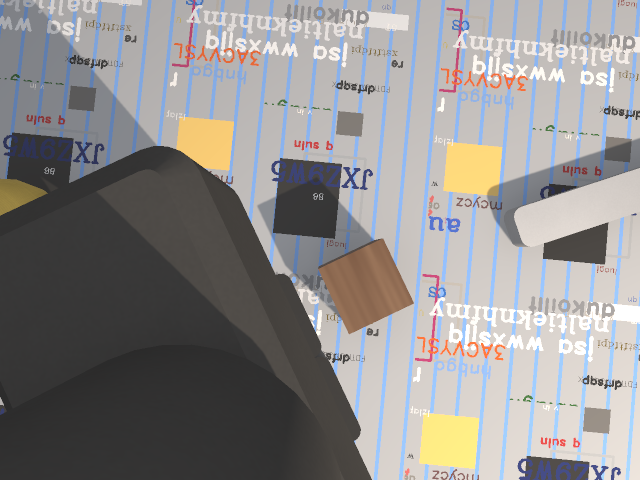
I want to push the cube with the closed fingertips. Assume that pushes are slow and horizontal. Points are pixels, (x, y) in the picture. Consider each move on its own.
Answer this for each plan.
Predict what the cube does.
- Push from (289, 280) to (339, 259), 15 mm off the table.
It slides, and turns clockwise by about 30° (seen from above).
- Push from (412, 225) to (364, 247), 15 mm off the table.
It slides, and turns counterclockwise by about 25° (seen from above).
